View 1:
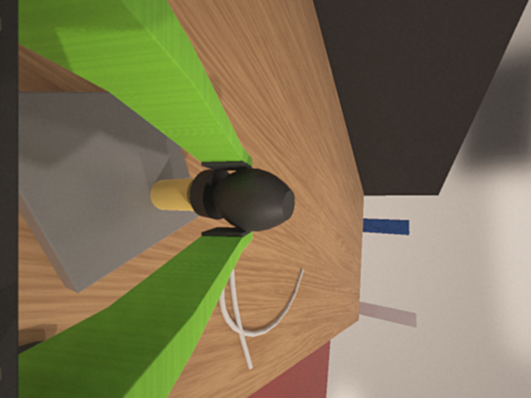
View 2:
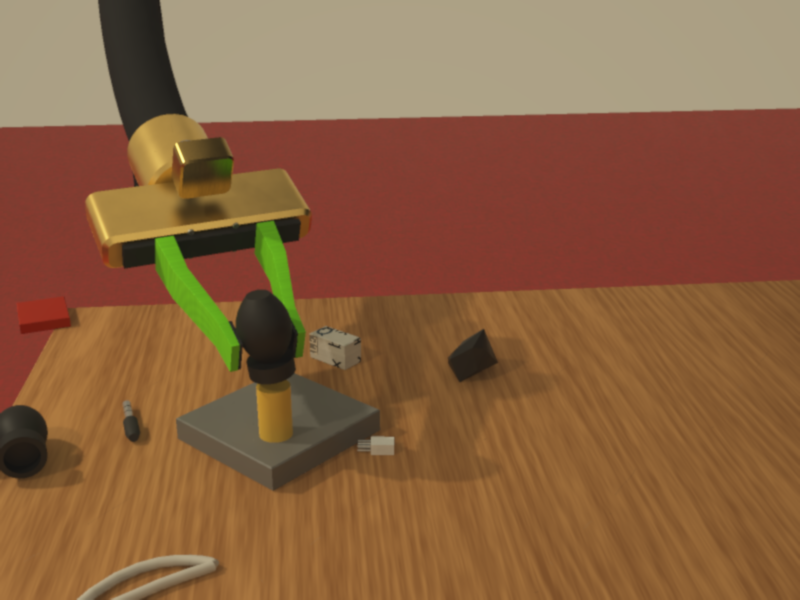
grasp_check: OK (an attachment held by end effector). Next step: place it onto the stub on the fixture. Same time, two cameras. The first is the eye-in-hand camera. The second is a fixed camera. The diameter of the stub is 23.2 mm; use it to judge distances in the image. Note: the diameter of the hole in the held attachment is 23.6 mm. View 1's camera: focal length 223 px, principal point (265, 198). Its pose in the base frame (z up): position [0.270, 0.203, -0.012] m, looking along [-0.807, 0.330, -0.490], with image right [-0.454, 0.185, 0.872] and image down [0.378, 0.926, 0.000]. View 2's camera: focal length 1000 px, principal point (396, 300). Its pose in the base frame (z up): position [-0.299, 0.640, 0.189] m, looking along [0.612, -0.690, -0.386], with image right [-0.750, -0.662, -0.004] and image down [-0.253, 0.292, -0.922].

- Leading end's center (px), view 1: (208, 193)
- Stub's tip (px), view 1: (200, 194)
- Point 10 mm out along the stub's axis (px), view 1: (211, 194)
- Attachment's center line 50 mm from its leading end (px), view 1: (274, 202)
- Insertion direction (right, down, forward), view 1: [-0.87, 0.00, 0.49]
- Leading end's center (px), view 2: (272, 372)
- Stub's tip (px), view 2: (273, 385)
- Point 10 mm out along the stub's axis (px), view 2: (272, 372)
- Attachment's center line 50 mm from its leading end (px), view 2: (260, 306)
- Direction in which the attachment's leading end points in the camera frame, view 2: [0.11, 0.90, 0.43]
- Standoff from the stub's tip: 9 mm
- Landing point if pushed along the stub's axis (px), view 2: (273, 384)
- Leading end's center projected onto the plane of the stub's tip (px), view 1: (198, 193)

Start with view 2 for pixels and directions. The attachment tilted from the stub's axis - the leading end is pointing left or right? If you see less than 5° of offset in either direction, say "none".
Right

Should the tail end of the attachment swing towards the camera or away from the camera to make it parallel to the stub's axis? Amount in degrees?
Away, 2°
